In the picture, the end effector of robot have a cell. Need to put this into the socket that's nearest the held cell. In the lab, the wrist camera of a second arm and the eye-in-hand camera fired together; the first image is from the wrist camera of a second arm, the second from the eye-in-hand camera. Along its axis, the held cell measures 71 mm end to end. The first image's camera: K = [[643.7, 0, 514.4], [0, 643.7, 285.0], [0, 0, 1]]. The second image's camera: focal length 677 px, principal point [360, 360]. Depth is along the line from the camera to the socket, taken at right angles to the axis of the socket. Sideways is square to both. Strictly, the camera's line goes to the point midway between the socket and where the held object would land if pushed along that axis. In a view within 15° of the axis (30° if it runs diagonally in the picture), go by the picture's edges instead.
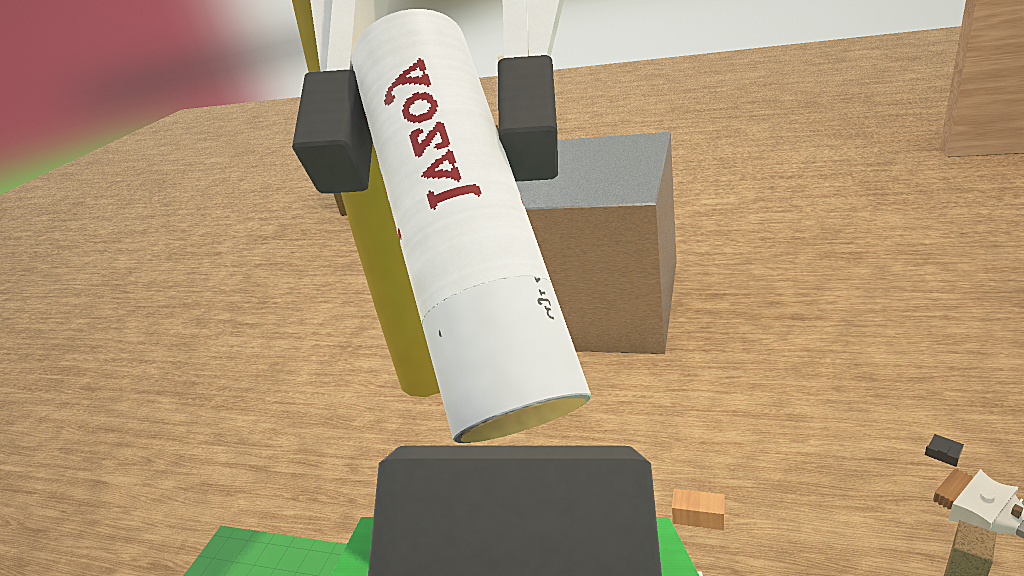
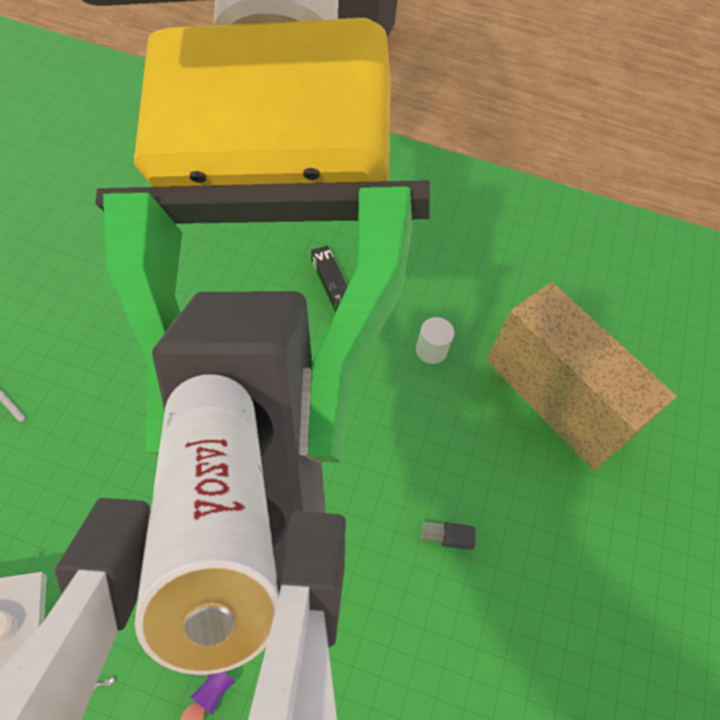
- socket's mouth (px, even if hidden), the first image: [509, 480]
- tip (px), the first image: [523, 421]
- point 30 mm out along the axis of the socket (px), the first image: [509, 303]
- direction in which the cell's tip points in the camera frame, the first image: [0.30, 0.89, -0.35]
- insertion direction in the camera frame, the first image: [0.00, 0.89, -0.47]
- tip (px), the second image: [210, 414]
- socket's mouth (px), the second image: [230, 427]
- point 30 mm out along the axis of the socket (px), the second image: [194, 506]
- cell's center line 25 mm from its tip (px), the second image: [209, 466]
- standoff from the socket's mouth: 6.7 mm
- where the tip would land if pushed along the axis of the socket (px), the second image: [217, 399]
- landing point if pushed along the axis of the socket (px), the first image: [523, 468]

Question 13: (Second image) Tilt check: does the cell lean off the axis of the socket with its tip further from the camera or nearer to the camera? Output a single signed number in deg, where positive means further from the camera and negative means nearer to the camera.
14

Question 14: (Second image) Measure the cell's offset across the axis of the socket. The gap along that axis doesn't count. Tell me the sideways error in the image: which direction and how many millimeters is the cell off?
Left, 6.0 mm

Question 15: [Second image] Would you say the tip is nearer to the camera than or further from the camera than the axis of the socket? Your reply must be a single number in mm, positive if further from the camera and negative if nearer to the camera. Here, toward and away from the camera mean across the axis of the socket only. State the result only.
-6.3

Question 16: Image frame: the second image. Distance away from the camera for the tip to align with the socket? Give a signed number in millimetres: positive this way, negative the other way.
6.3

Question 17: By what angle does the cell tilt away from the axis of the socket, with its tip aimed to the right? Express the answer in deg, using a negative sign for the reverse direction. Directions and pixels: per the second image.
-12

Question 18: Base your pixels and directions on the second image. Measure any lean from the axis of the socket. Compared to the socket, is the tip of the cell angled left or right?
Left.
